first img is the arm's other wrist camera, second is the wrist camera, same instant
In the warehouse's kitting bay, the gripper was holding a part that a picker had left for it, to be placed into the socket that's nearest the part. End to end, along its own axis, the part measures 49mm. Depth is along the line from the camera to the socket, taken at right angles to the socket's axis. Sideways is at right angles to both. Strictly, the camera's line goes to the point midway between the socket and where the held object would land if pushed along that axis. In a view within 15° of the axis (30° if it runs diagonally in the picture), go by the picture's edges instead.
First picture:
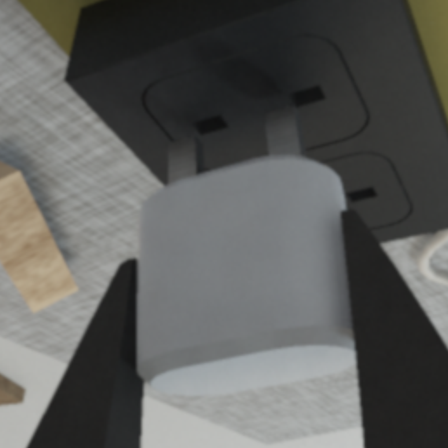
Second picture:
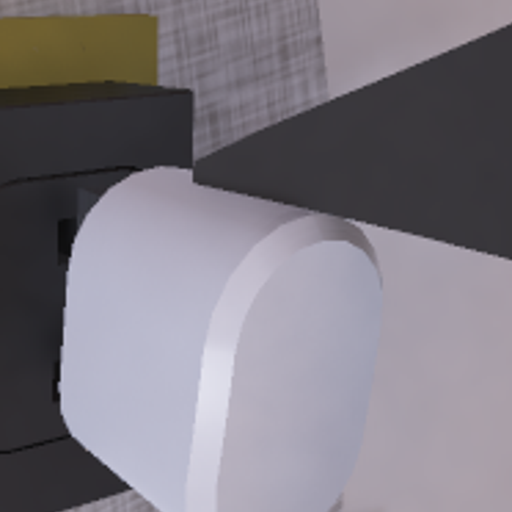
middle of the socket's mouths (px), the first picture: [257, 111]
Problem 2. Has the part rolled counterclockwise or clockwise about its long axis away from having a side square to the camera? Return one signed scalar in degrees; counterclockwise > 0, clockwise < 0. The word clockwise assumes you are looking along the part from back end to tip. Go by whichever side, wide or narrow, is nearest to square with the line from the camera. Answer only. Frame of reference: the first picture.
21
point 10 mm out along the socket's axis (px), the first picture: [258, 149]
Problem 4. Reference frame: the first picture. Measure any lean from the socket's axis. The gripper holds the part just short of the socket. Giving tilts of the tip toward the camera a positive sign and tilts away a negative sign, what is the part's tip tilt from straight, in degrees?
+6°
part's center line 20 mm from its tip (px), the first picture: [239, 213]
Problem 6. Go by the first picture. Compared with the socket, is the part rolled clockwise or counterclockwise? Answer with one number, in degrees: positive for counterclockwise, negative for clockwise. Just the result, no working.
-1
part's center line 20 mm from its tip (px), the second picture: [157, 322]
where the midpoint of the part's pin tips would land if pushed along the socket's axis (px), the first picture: [232, 116]
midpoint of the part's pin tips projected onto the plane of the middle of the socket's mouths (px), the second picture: [72, 276]
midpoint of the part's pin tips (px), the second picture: [84, 280]
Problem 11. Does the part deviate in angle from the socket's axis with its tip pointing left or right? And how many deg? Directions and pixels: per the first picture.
4° left
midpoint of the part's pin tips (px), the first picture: [232, 127]
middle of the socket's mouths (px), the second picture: [68, 311]
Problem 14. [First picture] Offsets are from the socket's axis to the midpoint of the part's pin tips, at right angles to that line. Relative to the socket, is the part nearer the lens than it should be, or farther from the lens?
Farther
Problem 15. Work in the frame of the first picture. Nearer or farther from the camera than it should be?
farther
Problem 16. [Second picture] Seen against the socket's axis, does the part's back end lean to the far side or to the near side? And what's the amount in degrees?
5° to the near side
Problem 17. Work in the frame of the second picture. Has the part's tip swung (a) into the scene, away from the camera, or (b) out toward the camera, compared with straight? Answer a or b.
a
